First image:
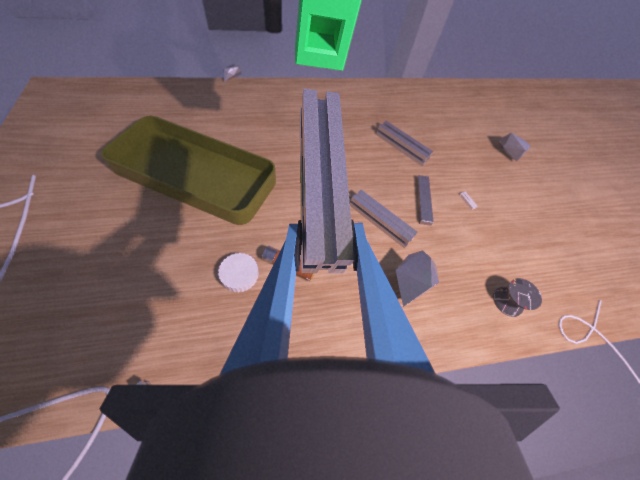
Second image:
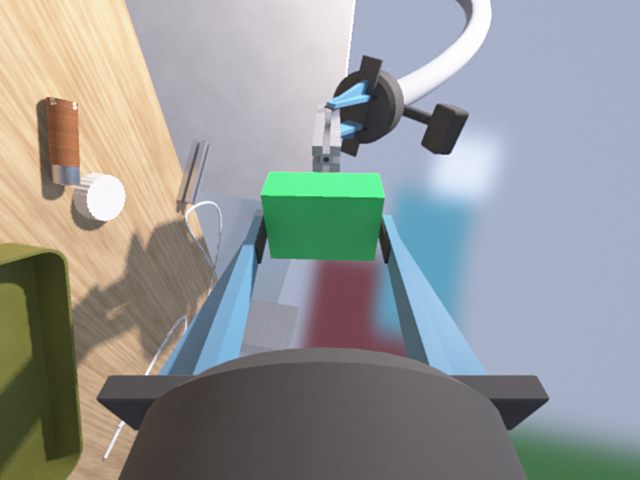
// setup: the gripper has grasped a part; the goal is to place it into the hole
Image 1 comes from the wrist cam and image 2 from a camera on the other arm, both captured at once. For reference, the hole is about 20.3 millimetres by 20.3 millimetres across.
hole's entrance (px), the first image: (324, 36)
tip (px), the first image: (318, 105)
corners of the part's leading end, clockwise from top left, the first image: (303, 88), (339, 93), (331, 120), (299, 117)
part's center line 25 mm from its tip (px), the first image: (320, 139)
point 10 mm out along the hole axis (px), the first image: (324, 45)
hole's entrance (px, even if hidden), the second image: (320, 205)
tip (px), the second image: (326, 159)
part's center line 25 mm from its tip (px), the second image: (326, 145)
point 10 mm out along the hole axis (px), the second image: (321, 195)
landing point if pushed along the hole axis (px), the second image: (323, 215)
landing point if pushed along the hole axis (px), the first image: (314, 32)

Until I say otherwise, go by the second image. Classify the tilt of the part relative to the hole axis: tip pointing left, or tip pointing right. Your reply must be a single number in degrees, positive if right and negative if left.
0.0

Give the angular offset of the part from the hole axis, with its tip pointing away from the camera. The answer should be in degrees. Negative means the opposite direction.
0.0

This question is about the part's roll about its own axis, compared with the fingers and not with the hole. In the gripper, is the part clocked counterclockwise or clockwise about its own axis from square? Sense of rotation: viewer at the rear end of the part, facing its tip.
clockwise

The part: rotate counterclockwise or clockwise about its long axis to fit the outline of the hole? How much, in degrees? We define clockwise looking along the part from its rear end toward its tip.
0.0°

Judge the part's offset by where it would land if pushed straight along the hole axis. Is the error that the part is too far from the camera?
Yes
